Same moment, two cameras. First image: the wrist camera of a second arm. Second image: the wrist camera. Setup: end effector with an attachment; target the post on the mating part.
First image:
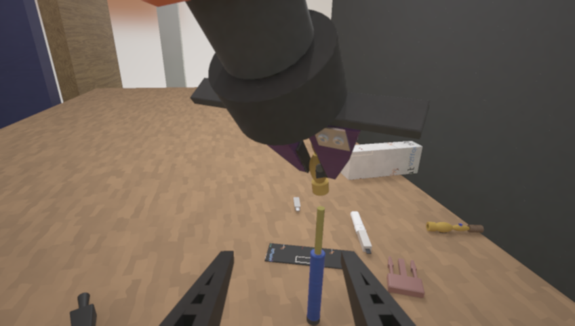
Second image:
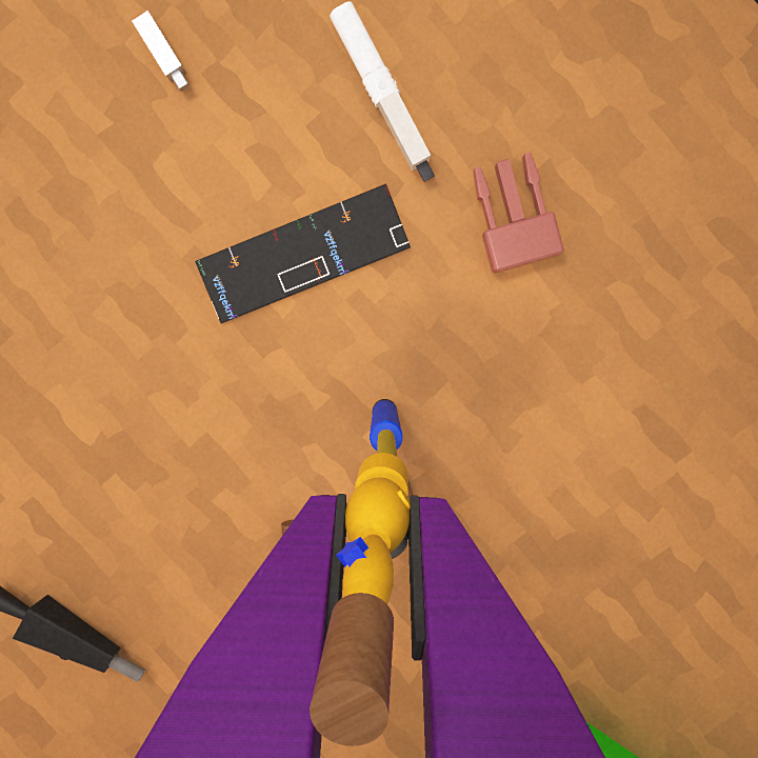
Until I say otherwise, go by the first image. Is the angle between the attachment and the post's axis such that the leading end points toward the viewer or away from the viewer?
away
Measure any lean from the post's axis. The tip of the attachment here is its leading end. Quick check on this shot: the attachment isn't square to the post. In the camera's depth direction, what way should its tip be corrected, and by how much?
Toward the camera, 7.8°
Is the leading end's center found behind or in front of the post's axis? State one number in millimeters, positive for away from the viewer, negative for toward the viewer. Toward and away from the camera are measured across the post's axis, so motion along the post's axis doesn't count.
0.6
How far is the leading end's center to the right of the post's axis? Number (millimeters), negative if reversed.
-1.0
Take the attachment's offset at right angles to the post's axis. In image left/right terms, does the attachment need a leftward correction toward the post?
No
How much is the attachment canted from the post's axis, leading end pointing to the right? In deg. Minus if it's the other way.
6.9
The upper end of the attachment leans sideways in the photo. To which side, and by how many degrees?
Left, 6.9°
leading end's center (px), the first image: [320, 191]
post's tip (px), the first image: [321, 208]
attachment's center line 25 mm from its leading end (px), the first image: [318, 160]
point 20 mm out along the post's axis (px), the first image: [322, 183]
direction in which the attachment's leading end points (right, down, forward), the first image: [0.12, 0.87, 0.48]
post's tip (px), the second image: [387, 464]
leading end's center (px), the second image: [383, 475]
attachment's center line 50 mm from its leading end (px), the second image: [363, 615]
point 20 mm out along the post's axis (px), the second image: [388, 484]
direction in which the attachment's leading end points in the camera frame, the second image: [0.07, -0.23, 0.97]
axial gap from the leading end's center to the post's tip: 13.4 mm
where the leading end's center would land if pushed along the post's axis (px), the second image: [383, 463]
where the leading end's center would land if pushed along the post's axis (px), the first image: [319, 207]
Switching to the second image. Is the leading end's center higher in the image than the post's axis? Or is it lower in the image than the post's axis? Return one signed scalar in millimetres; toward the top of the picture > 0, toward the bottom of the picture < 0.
0.2
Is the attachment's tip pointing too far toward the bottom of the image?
No
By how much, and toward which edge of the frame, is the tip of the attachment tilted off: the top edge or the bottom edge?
9.7° toward the top edge
